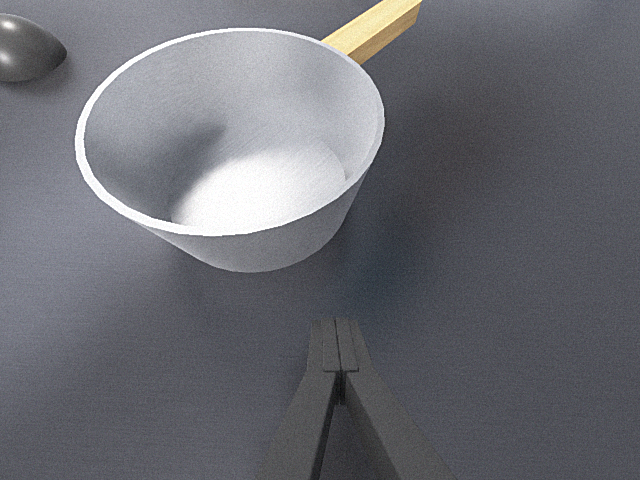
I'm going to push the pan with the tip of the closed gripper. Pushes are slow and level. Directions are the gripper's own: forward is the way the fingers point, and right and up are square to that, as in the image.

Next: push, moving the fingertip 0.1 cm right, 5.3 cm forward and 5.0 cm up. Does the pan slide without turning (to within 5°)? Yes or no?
No

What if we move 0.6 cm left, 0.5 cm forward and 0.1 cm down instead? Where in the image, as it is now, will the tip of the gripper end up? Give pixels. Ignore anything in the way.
(321, 328)

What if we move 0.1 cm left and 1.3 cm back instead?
(334, 353)

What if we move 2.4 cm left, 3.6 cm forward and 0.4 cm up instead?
(288, 286)
